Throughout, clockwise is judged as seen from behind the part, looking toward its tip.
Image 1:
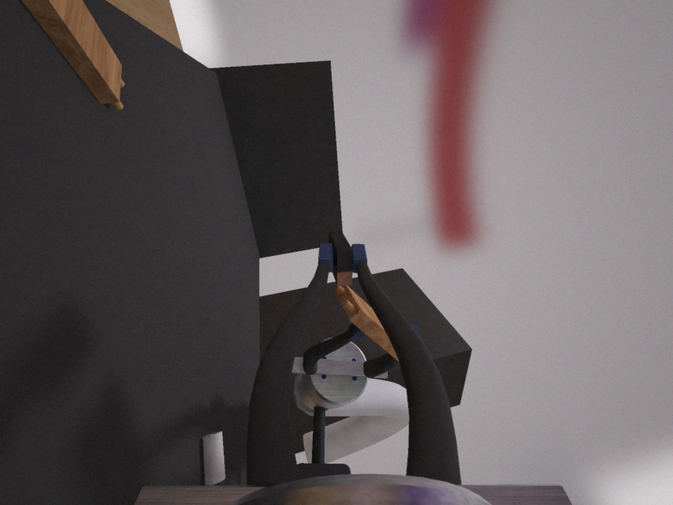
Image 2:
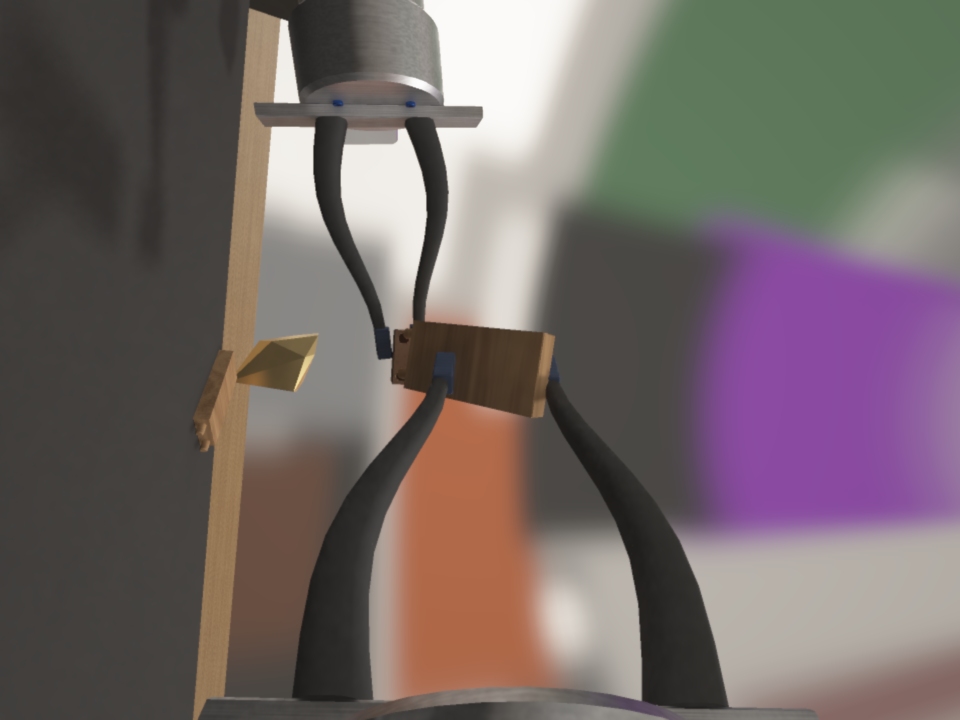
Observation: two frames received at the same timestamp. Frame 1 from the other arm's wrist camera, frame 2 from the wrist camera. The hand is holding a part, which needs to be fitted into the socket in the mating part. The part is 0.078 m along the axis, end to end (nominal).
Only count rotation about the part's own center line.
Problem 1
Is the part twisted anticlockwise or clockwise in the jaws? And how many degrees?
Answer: Clockwise, 12°
